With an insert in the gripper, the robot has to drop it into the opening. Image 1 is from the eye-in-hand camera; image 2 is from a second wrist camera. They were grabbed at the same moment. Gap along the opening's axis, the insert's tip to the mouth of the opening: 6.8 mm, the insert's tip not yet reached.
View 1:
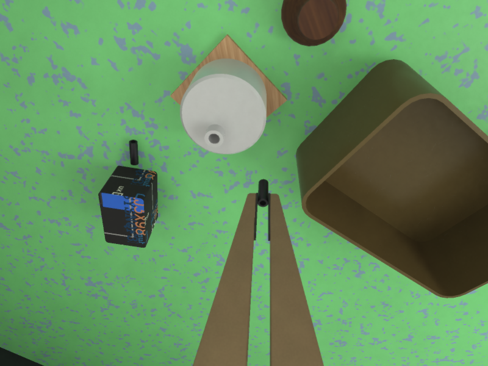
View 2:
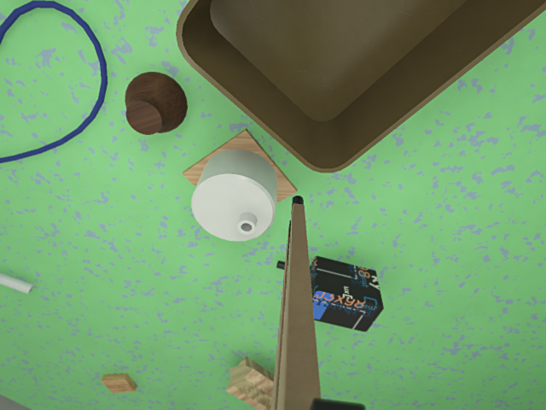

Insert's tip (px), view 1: (263, 183)
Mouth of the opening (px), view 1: (213, 139)
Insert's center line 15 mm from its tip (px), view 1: (263, 197)
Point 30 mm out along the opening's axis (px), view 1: (206, 165)
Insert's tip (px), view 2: (297, 200)
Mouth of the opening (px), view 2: (246, 227)
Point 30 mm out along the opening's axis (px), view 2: (239, 262)
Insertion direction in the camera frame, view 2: [0.06, -0.59, 0.81]
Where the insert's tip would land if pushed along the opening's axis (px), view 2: (297, 193)
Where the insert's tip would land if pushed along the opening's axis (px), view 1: (263, 177)
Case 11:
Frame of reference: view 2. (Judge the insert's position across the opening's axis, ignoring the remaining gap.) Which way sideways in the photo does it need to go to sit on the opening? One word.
left
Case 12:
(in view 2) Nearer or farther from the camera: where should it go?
farther
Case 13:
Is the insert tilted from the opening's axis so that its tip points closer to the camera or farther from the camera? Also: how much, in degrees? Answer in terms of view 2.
Unclear from this view: probably between 28° closer and 7° farther. A closer look or another angle would help.
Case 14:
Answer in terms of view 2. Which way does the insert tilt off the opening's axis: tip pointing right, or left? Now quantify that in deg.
Unclear from this view: somewhere between 9° left and 26° right. A closer look or another angle would help.
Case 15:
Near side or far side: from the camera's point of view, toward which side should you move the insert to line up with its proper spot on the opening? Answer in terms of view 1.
Near side
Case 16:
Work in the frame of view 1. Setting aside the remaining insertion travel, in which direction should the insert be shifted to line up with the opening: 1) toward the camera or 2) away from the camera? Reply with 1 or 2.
1
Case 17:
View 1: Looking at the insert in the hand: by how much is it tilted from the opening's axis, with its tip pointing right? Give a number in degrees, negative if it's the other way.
0
